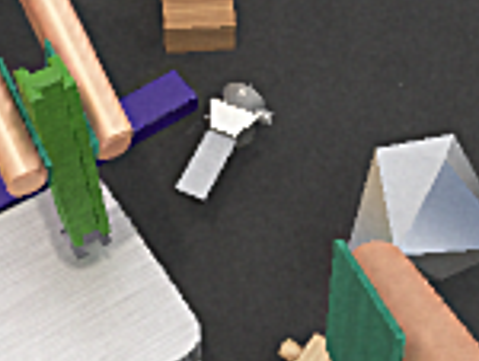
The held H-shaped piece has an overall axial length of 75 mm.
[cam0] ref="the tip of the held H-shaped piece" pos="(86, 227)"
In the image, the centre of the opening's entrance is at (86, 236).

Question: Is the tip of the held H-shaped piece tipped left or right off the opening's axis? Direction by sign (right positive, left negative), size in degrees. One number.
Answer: 1
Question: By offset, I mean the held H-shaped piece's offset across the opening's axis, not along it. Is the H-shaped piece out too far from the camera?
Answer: No
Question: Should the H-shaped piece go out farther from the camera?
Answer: Yes
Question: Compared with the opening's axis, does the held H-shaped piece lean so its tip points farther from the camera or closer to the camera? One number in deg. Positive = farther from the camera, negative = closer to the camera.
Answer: -8
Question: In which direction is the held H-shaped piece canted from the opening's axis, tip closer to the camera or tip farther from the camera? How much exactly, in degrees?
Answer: Closer, 8°
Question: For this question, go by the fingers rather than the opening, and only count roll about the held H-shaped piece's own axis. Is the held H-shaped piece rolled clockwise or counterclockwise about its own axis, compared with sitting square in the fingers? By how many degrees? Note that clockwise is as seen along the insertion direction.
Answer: 0°
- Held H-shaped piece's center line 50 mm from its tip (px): (60, 134)
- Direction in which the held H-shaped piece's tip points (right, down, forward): [0.08, 0.61, 0.79]
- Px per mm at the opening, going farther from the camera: 2.3
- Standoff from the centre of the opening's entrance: 10 mm
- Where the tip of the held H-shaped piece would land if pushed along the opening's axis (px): (89, 240)
